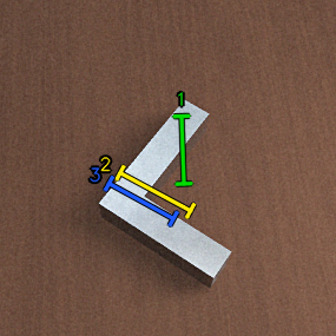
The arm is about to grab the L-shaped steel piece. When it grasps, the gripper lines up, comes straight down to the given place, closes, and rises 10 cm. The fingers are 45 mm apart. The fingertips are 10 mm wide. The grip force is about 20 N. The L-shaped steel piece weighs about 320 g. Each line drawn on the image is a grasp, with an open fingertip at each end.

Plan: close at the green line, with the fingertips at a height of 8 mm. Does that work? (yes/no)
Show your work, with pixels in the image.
Open fingertips: [181, 116] and [183, 183]
Way in: a finger hits the L-shaped steel piece at [178, 106].
Answer: no
